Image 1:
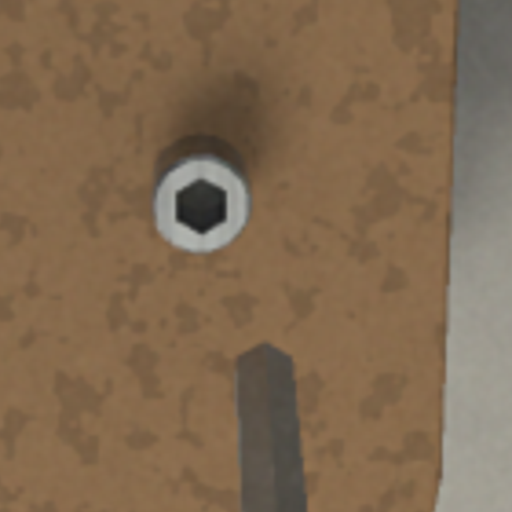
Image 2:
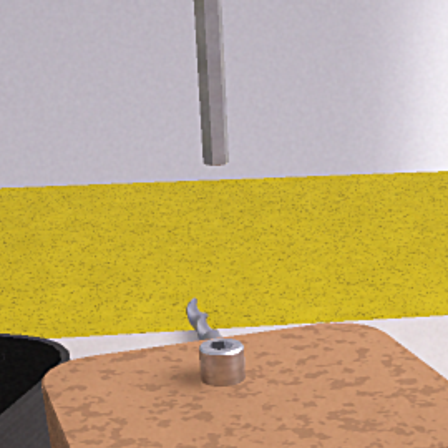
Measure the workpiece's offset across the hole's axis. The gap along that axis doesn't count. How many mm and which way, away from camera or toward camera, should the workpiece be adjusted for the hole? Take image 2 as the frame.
5 mm toward the camera.
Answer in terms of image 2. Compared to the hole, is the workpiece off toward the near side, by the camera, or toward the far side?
Toward the far side, 5 mm.
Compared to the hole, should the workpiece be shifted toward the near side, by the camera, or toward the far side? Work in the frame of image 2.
Toward the near side, 5 mm.
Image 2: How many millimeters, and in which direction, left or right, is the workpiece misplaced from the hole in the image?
1 mm, right
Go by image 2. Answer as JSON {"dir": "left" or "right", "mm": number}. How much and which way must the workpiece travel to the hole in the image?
{"dir": "left", "mm": 1}
